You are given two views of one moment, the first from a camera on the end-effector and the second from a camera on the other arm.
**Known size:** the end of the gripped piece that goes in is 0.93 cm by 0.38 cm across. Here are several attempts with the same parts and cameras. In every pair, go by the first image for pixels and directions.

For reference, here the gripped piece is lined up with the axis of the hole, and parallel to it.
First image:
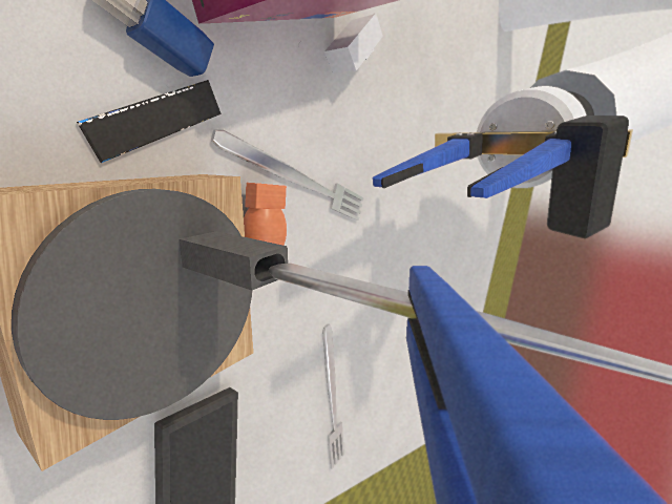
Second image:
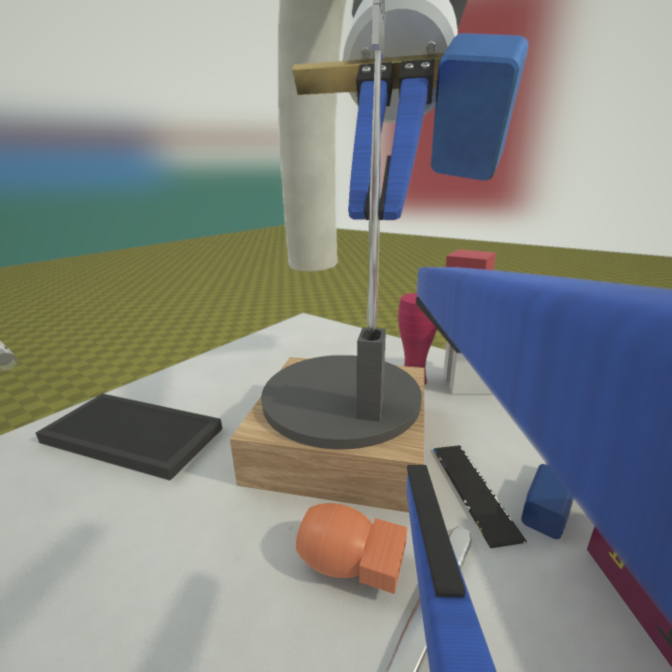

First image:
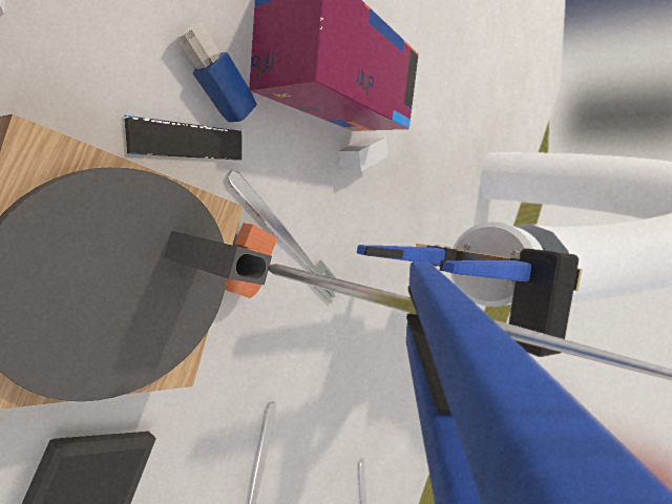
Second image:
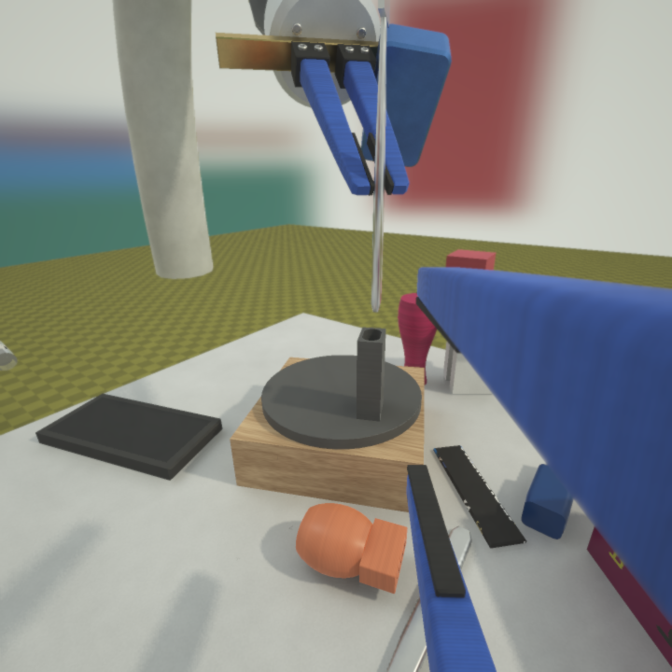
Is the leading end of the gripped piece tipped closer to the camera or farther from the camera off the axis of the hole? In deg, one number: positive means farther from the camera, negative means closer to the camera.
0
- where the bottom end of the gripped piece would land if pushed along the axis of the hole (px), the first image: (250, 262)

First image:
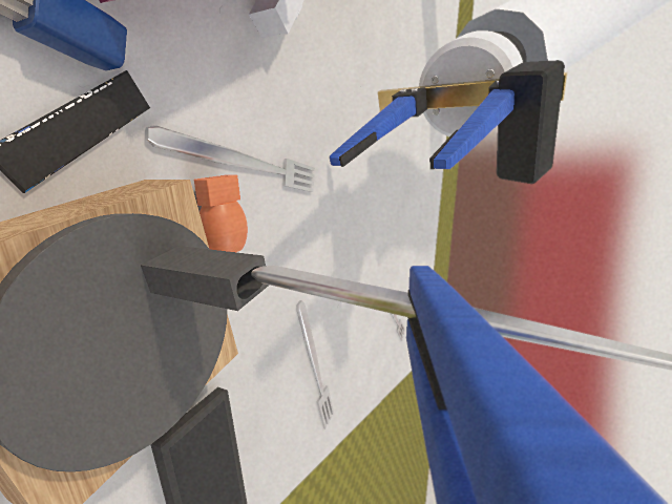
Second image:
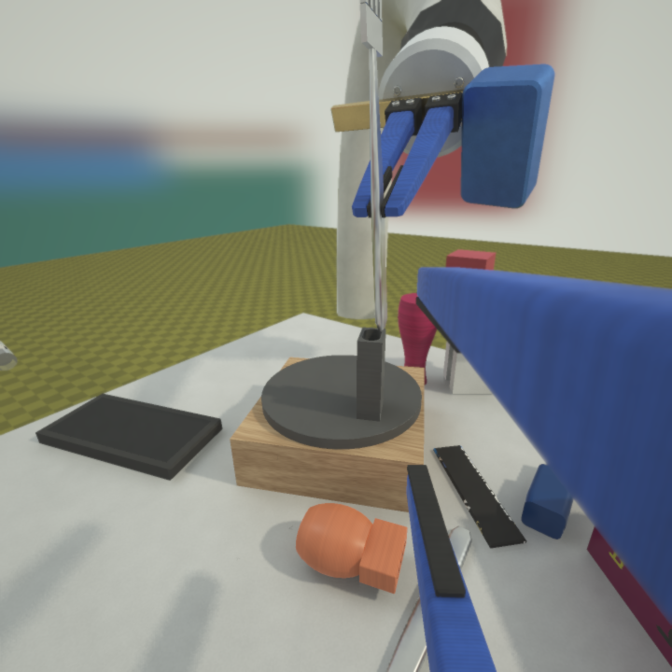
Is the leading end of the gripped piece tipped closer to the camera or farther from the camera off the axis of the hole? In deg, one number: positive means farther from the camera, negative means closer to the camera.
-1
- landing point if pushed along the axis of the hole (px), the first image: (248, 270)

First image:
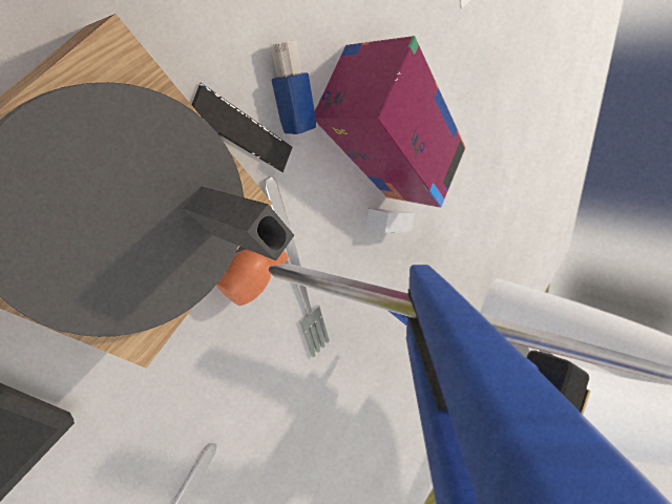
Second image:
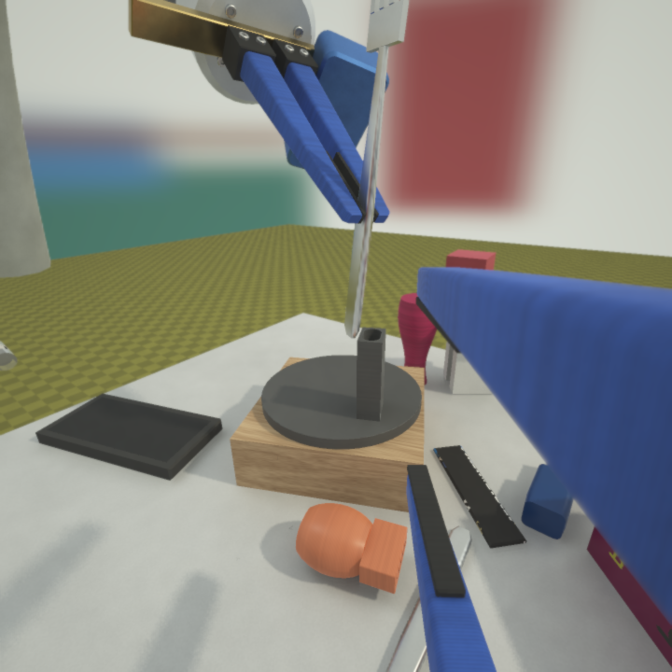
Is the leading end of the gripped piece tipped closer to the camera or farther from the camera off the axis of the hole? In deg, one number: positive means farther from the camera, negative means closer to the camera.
-2
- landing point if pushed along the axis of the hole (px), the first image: (270, 266)

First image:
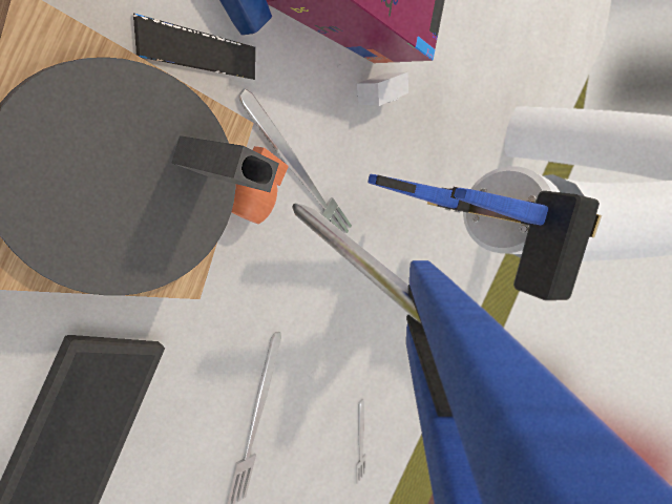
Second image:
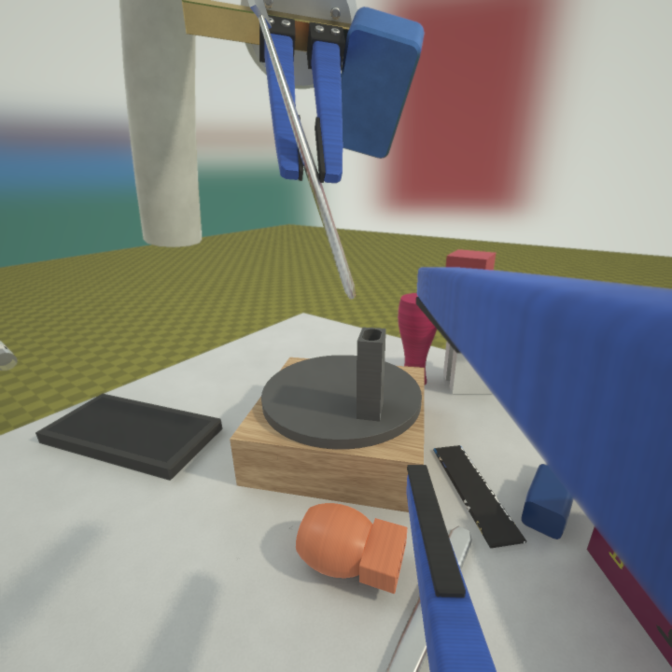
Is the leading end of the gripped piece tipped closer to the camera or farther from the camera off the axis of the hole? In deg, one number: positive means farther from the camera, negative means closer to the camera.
+3
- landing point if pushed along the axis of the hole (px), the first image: (261, 196)
